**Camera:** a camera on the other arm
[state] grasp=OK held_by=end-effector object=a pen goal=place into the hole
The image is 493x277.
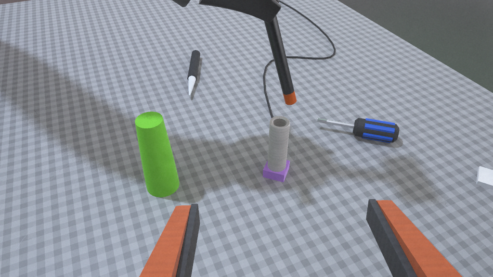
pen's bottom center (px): x=291, y=102
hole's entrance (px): x=279, y=121
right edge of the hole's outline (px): x=286, y=122
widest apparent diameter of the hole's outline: 13 px
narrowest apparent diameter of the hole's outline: 8 px
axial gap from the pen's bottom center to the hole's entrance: 0.0014 m
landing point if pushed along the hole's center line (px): x=291, y=103
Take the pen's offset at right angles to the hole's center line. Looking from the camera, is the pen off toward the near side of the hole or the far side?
Far side
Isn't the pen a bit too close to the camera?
No
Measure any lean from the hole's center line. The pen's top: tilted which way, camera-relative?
Away from the camera.
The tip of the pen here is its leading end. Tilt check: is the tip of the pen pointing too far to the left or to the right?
right
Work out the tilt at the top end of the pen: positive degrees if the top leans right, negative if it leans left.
-17°
